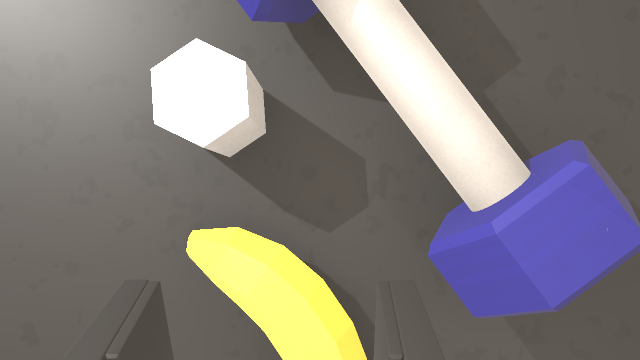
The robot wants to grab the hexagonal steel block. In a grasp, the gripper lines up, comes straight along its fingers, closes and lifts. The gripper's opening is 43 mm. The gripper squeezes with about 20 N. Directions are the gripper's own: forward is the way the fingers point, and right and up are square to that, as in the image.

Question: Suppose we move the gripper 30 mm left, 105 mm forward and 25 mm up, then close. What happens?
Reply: It's held firmly, and lifts cleanly.

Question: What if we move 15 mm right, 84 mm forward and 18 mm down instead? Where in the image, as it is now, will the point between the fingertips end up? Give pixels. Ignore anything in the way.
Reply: (335, 213)

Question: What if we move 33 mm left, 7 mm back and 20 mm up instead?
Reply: (77, 260)

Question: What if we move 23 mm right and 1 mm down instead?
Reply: (383, 328)

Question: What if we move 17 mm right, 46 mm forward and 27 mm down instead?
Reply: (346, 295)

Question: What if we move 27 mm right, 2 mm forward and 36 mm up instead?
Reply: (411, 160)

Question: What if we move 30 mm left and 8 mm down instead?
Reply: (132, 353)
